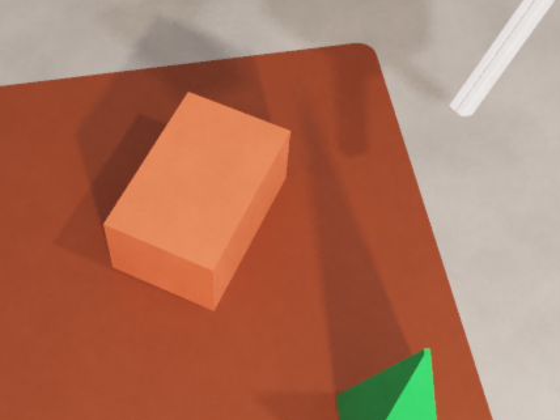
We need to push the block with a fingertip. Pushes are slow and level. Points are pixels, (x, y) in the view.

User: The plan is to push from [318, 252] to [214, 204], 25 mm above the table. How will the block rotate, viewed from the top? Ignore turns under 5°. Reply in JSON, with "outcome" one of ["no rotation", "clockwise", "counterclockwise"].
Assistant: {"outcome": "no rotation"}

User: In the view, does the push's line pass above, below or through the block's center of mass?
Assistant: Through it

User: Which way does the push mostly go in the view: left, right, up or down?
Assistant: left
